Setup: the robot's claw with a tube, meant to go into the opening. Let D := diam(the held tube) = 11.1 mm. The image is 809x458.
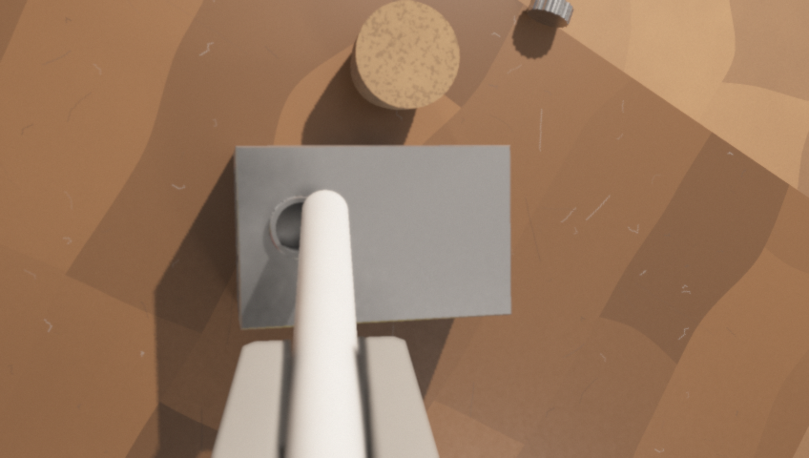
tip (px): (325,211)
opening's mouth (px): (301,228)
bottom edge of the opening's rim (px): (301,253)
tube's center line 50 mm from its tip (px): (325,314)
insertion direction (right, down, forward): [-0.23, -0.05, 0.97]
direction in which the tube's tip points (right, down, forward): [-0.10, -0.40, 0.91]
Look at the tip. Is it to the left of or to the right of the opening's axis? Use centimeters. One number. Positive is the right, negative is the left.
0.46
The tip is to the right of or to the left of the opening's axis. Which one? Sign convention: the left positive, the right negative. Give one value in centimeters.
-0.46
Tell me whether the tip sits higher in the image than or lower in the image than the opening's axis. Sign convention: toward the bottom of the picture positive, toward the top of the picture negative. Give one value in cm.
-0.46
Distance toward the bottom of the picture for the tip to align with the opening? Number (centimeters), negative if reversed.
0.46
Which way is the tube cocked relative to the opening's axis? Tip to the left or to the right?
right
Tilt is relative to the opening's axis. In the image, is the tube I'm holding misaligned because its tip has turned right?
Yes
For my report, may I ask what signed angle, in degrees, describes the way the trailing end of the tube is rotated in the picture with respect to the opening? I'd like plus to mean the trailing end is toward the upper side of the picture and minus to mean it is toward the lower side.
-20.7°
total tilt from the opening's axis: 21.8°
